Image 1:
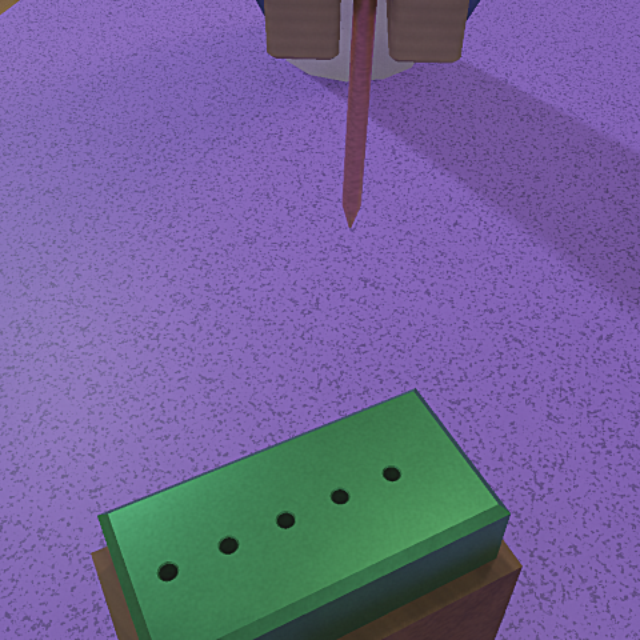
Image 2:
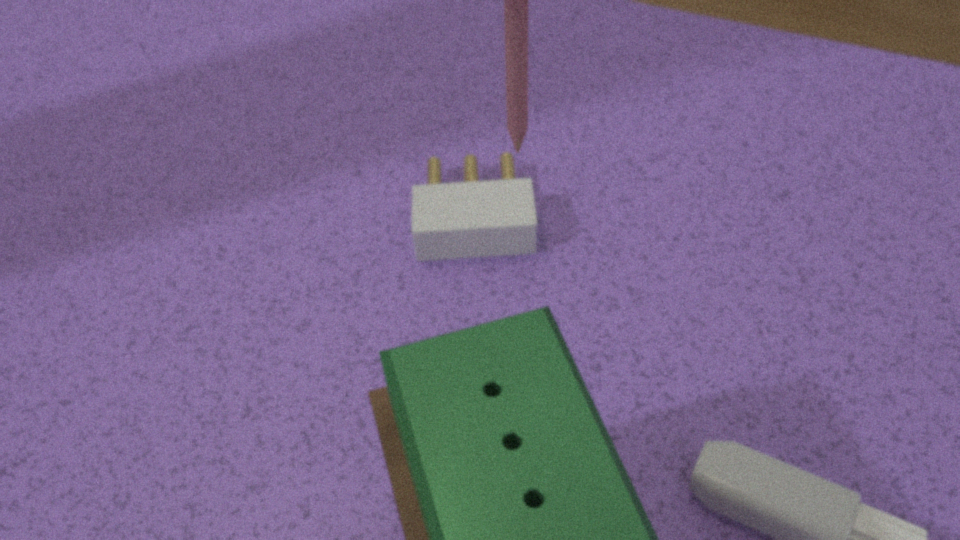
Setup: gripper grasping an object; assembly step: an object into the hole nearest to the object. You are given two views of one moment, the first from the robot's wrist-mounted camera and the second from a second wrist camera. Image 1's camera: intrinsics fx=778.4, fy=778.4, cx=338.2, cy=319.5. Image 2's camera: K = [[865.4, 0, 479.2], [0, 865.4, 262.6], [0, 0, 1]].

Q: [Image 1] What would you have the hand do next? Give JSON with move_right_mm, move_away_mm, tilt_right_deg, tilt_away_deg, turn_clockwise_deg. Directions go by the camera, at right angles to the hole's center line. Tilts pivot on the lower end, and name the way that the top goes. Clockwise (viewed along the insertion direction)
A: {"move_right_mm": 0.0, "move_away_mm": 1.6, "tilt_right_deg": -1, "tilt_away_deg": 0, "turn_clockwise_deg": 0}
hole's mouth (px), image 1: (340, 495)
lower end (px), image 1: (350, 227)
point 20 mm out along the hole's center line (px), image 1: (342, 428)
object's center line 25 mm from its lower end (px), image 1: (363, 30)
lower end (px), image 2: (517, 152)
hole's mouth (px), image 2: (512, 440)
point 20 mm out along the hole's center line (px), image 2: (510, 371)
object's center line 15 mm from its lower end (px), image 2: (516, 34)
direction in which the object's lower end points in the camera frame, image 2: [0.04, 0.69, 0.72]
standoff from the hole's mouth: 63 mm
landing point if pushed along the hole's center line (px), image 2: (521, 441)
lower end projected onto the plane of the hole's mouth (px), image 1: (340, 503)
